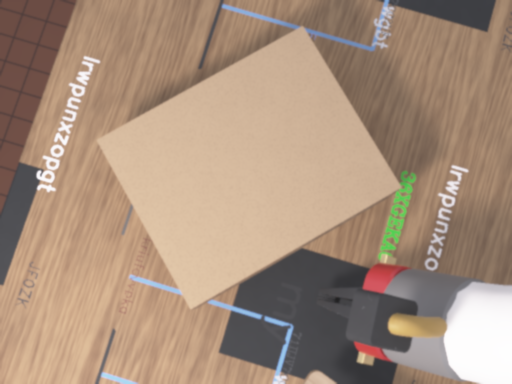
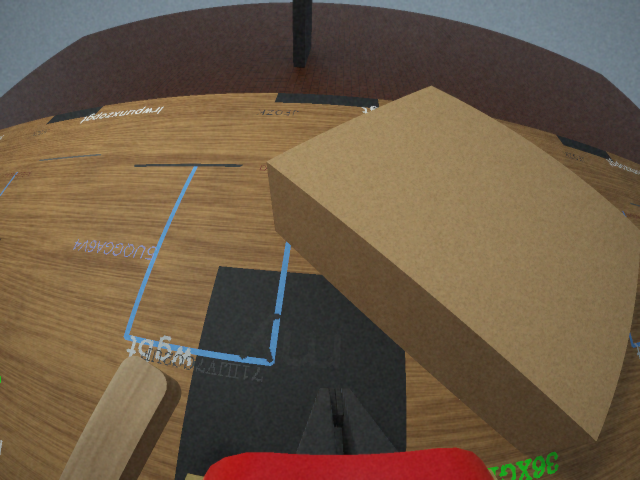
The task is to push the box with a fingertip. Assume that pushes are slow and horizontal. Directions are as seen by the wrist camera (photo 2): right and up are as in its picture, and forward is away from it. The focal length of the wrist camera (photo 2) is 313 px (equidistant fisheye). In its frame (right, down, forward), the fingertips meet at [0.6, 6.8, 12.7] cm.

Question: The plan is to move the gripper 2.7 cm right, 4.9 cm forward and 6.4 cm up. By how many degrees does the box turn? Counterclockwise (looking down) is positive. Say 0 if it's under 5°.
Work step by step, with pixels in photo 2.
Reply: The push goes from [334, 394] to [378, 247].
In photo 2, it goes mostly up.
The center of mass is at [485, 229]. Projected to the push's height, it's at [477, 242].
The push's line passes left of the center of mass.
Pushing up, left of the center of mass, turns it clockwise.
Answer: -7
